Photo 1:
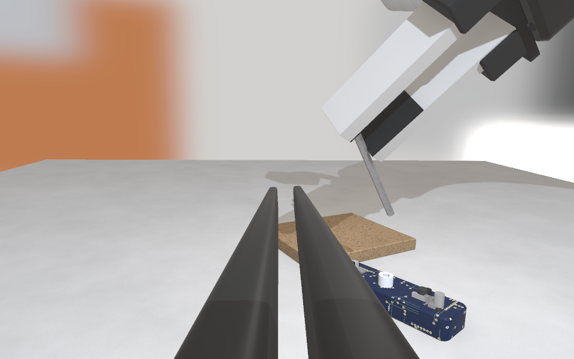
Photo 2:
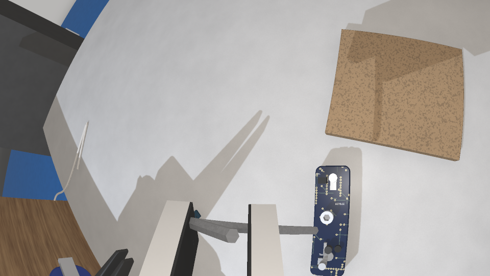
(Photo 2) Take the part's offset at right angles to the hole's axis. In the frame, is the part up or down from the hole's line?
It's down from the line in the frame.
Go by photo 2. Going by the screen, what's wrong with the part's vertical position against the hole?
It's low
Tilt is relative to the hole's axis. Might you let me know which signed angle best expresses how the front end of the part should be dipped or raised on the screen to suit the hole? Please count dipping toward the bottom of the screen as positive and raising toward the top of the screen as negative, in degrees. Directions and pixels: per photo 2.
-9°
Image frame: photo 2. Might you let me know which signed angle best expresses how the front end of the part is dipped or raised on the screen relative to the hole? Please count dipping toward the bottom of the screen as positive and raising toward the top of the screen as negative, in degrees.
+9°
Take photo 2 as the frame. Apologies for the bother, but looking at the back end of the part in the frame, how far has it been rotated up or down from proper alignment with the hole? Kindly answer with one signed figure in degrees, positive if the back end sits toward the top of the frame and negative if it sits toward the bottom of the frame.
+9°
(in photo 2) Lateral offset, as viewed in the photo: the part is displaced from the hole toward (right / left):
Left
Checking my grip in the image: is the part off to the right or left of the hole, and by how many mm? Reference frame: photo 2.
Left, 2 mm
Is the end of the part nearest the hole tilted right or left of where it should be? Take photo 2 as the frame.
right
